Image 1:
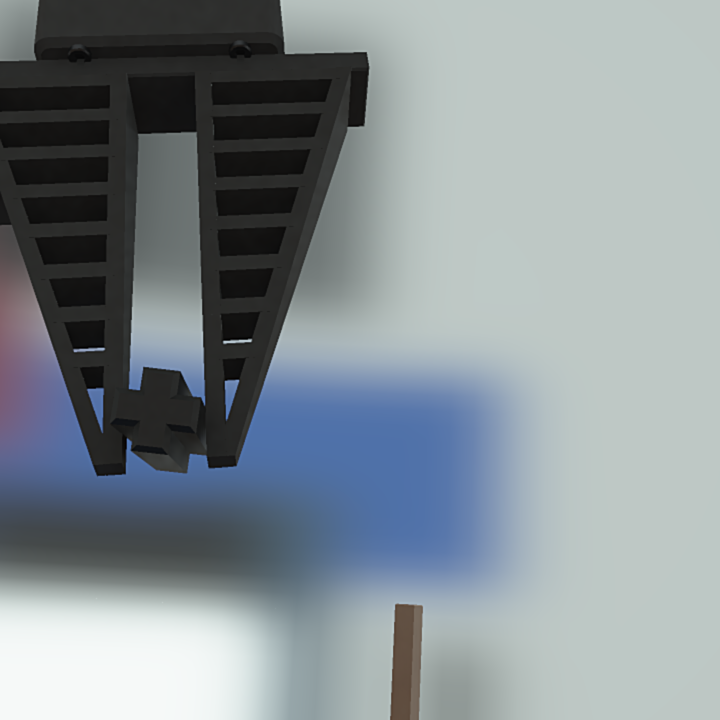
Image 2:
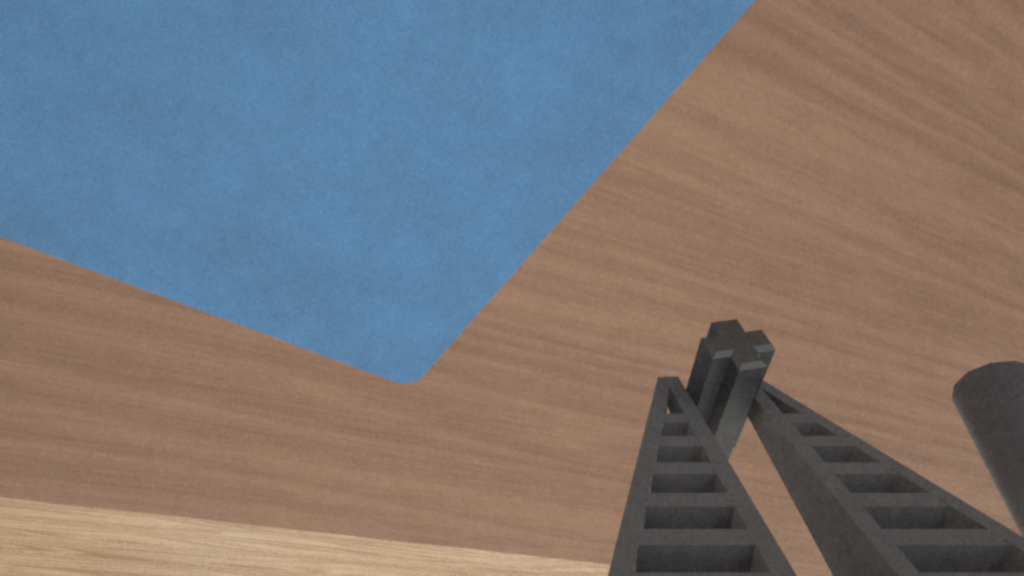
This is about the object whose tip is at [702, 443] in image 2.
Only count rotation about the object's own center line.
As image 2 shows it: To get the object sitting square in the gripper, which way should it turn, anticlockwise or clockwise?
Clockwise

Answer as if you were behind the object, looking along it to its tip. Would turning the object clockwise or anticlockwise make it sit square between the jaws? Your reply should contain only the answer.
Clockwise

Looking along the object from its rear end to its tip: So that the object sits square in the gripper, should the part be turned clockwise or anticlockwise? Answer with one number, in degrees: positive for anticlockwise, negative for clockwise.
-10

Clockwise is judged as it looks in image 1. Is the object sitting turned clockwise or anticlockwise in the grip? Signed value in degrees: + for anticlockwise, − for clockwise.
-10
